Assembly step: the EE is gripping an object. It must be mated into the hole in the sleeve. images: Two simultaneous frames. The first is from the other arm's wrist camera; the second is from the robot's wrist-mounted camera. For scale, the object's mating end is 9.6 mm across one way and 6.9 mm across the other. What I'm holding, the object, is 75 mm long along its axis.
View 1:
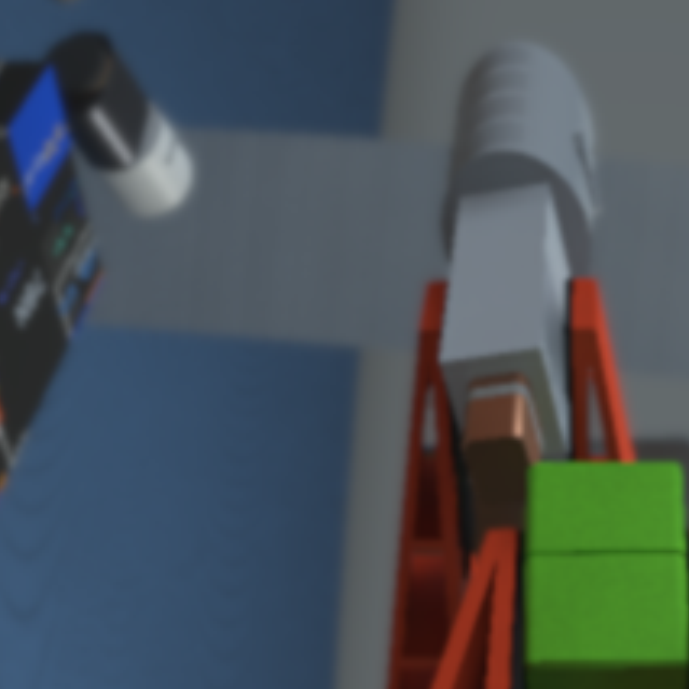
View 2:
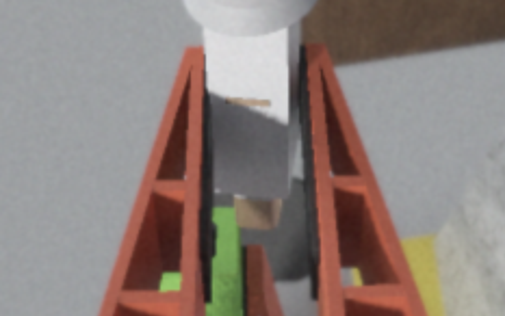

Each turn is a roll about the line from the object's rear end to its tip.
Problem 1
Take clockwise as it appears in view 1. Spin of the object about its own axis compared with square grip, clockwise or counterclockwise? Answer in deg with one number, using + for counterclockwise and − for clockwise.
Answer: 9.3
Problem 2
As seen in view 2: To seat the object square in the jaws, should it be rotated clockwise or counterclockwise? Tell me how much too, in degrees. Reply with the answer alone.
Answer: Counterclockwise, 9.3 deg
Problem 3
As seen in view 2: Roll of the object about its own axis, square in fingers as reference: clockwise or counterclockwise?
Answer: Clockwise
